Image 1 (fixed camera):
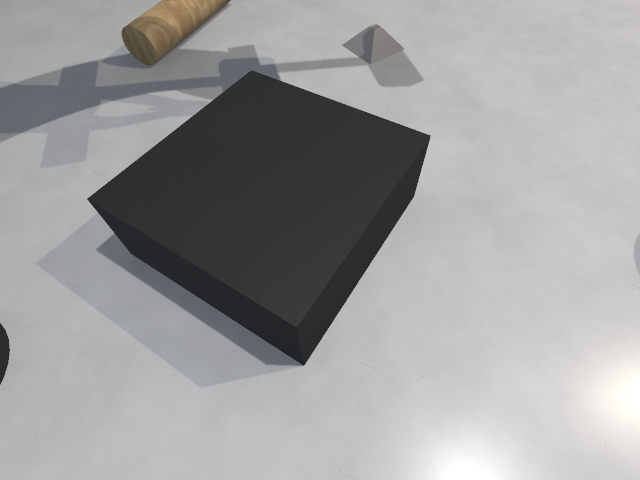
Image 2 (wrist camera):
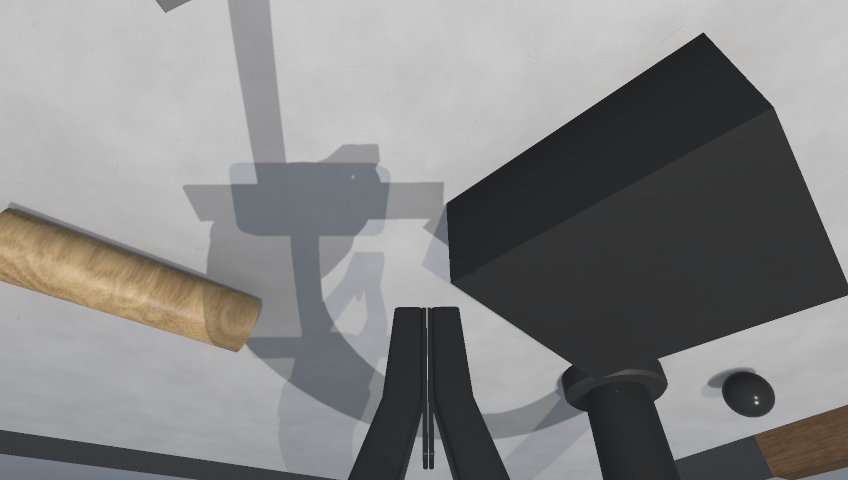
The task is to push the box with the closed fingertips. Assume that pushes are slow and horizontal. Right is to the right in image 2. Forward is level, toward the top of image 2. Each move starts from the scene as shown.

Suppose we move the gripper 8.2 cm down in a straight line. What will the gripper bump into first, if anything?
Nothing

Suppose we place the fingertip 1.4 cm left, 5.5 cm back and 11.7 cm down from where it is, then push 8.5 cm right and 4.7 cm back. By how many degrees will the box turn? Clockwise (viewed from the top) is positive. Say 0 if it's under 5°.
-23

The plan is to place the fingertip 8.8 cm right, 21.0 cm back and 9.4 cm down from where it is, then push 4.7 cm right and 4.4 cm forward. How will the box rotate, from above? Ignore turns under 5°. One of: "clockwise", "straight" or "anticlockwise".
anticlockwise

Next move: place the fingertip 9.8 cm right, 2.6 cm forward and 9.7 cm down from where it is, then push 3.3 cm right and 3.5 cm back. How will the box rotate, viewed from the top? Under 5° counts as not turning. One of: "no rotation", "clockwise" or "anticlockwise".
clockwise

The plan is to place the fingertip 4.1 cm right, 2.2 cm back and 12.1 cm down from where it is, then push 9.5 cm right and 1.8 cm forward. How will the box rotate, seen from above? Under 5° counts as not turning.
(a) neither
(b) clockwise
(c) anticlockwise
b

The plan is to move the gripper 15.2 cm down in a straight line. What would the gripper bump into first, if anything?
The table
